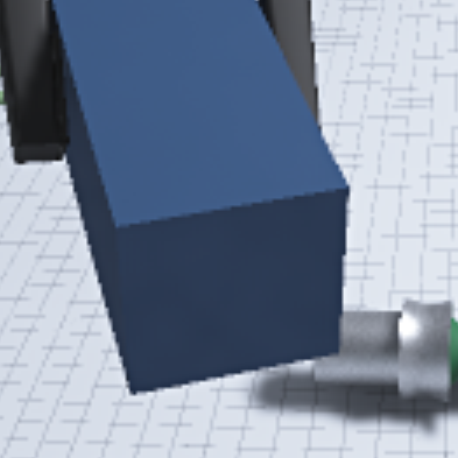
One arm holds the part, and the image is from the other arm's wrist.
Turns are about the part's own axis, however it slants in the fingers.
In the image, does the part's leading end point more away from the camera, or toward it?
Toward
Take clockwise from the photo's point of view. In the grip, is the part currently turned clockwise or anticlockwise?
Anticlockwise
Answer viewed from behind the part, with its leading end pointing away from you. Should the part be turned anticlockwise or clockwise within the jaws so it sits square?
Anticlockwise
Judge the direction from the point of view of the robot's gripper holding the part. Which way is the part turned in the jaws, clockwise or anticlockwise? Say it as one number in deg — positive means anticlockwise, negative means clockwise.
-8
